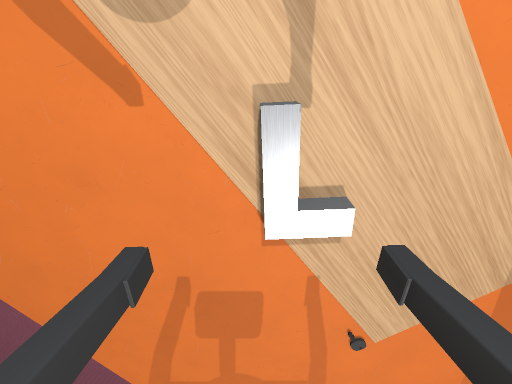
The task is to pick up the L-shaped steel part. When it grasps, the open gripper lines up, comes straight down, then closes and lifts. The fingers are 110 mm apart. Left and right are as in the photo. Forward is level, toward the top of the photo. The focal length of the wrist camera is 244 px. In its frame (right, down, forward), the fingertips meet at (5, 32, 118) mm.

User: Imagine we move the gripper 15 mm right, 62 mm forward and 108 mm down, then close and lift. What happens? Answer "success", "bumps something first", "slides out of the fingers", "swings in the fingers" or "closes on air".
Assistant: swings in the fingers
